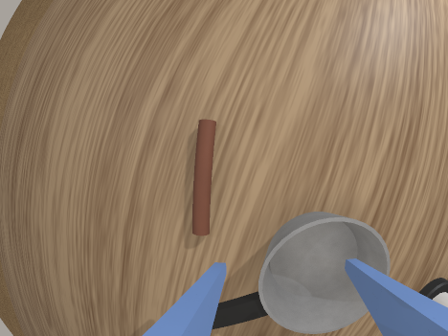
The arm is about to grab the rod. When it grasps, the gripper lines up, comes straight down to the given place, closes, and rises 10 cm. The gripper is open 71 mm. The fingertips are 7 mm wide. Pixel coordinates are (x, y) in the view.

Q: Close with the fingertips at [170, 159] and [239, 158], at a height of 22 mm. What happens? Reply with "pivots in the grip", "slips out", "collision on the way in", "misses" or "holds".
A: misses
